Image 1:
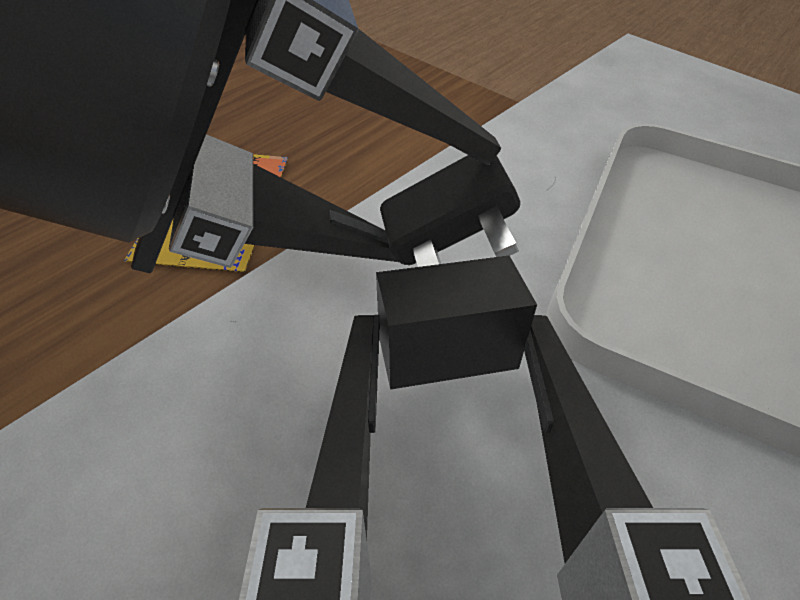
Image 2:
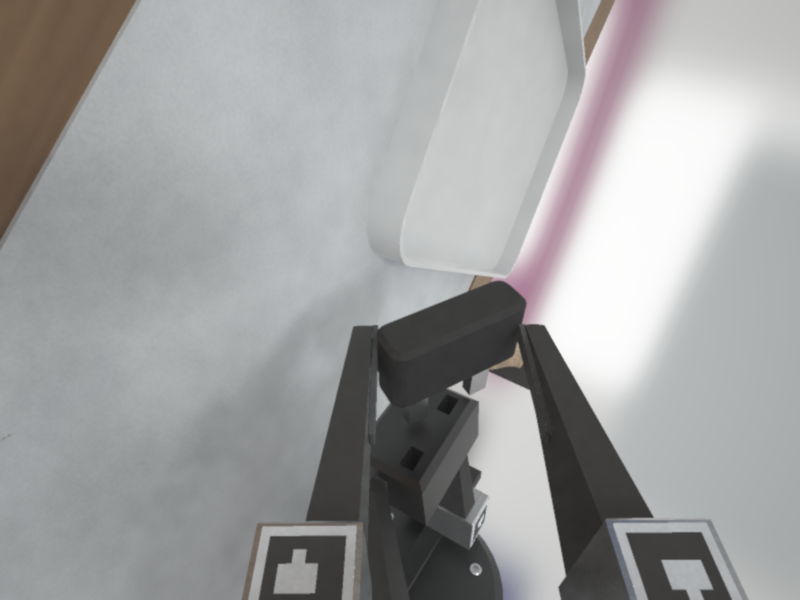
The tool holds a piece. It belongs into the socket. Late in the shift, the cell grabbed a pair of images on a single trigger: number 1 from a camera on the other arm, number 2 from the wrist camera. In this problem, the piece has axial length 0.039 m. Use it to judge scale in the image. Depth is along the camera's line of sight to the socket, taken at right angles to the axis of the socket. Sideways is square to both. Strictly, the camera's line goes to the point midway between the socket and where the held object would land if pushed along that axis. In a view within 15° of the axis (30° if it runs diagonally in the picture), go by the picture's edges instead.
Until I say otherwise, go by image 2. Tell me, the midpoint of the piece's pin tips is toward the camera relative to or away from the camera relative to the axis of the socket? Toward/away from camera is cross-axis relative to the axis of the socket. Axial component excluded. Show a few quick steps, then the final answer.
Image 2: leading end at x=444, y=402, socket at x=430, y=430
Image 1: leading end at x=471, y=270, socket at x=440, y=279
Let g be the gap along the axis, d the offset away from image 2's camera, and s the offset to the right in image 2
s ≈ 5.0 mm
In image 2 it looks 8.1 mm out along the axis: 0.57 g + 0.82 d - 0.02 s = 8.1
In image 1 it looks -0.7 mm out along the axis: 0.7 g - 0.55 d + 0.45 s = -0.7
Solving: g = 2.4 mm, d = 8.4 mm
Answer: away
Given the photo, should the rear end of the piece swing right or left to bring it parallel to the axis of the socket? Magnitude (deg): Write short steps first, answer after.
Leading end at x=444, y=402
30 mm back along its center line: x=451, y=337
If it were straight, that would be at x=441, y=333
The difference has a component of 9.9 px right
At about 3.68 px/mm, that's 9.9 / 3.68 = 2.7 mm
Its rear end leans asin(2.7 / 30) = 5° that way, so its leading end points left
Answer: 5 degrees left
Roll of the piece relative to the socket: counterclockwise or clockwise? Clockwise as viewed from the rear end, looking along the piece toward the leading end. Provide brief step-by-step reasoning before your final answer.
Across its leading end, its midline runs from x=405, y=421 to x=481, y=384
Matched to the socket, that would run from x=422, y=436 to x=465, y=372
So it's rolled about 28° clockwise
Answer: clockwise
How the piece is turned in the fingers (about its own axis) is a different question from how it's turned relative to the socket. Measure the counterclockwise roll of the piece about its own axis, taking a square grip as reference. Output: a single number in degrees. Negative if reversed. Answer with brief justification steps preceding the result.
Across its leading end, its midline runs from x=405, y=421 to x=481, y=384
Square in the fingers, that would run from x=399, y=402 to x=489, y=401
So it's rolled about 29° counterclockwise
Answer: 29
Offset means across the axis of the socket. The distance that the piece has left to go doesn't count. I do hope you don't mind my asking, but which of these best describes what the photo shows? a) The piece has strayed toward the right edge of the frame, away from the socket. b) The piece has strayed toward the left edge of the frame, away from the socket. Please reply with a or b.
a
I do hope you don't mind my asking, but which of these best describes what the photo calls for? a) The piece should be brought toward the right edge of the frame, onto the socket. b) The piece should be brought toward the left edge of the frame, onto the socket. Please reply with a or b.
b
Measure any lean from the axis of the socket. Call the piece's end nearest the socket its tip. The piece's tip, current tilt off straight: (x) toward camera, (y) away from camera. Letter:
y
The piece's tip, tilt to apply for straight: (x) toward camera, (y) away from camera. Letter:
x
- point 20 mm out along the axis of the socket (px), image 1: x=424, y=236
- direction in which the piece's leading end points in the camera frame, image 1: [0.19, 0.76, -0.62]
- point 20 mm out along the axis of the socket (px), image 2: x=427, y=387
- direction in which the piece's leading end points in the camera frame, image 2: [0.00, 0.73, 0.68]
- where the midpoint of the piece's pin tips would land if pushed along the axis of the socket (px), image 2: x=445, y=407
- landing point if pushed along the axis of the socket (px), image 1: x=473, y=276
